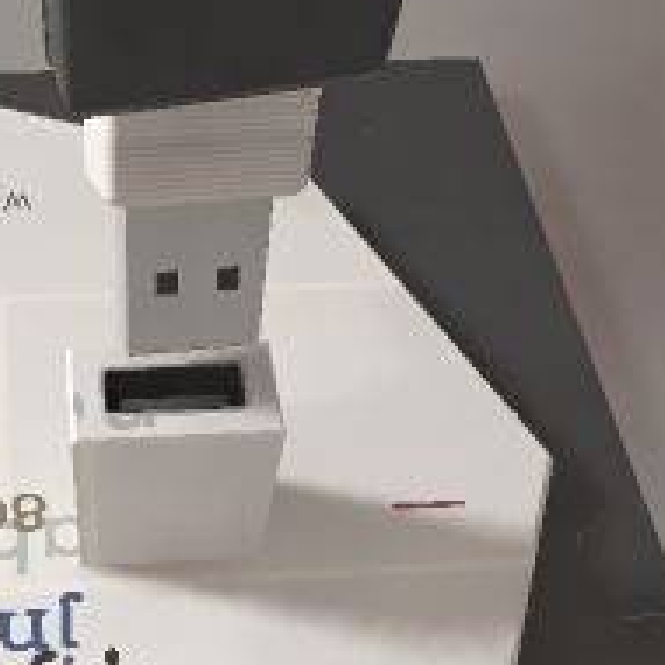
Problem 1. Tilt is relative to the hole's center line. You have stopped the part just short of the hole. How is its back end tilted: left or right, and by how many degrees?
Left, 2°
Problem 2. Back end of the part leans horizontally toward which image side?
Left
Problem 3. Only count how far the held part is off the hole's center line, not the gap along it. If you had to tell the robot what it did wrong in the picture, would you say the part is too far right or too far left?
I'd say it's too far right.
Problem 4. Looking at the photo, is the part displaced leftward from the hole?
No
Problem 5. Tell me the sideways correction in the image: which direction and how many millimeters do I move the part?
Left, 0.8 mm
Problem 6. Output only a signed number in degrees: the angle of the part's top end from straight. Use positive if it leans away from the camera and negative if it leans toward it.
21
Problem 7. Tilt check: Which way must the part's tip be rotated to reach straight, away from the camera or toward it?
The tip must be rotated 21° away from the camera.
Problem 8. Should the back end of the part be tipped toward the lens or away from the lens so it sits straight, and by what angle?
Toward the lens, 21°
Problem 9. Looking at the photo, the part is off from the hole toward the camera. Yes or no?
No
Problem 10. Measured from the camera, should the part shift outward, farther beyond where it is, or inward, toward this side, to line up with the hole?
Inward
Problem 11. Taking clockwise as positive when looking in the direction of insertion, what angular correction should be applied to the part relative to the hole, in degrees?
9°
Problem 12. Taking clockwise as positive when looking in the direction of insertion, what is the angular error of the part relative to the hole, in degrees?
-9°
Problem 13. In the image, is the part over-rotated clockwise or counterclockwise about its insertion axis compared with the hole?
counterclockwise
